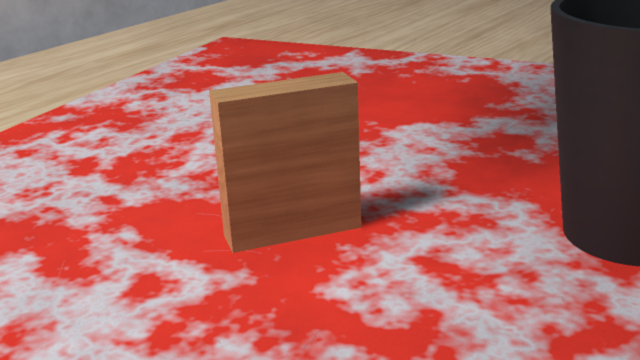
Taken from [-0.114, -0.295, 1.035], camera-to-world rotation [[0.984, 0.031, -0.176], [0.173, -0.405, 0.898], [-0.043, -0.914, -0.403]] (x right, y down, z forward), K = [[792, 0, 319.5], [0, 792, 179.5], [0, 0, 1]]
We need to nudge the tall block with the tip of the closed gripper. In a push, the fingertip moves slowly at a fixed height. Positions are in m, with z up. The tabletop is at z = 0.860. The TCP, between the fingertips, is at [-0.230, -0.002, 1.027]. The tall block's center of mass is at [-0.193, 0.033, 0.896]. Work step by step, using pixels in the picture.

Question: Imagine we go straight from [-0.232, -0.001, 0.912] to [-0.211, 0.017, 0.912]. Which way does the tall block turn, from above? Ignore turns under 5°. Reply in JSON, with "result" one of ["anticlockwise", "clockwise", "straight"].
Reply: Center of mass: [288, 161]
Path: [178, 157] to [238, 142]
The line of the push goes through the center of mass.
That leaves almost no lever to turn it.
Answer: {"result": "straight"}
